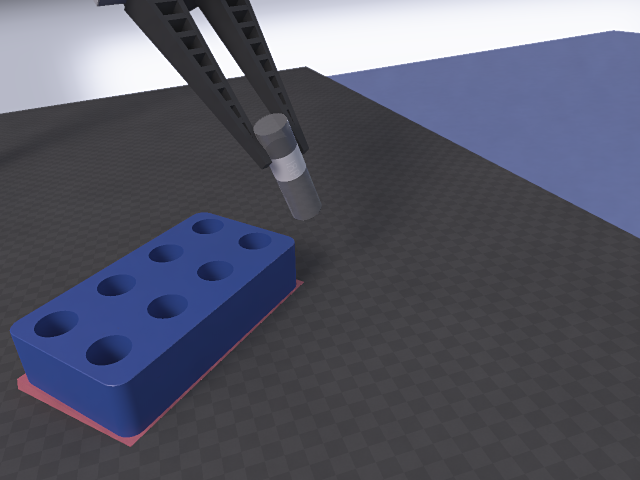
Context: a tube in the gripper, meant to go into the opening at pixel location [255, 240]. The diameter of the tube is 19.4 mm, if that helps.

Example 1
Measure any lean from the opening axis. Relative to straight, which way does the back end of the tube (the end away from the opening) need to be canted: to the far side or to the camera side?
Far side
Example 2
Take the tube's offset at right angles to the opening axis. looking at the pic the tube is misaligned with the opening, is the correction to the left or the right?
to the left
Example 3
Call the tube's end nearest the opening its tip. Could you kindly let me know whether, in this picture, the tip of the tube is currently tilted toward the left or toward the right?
The tip is tilted toward the right.
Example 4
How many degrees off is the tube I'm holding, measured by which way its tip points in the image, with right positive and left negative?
17°
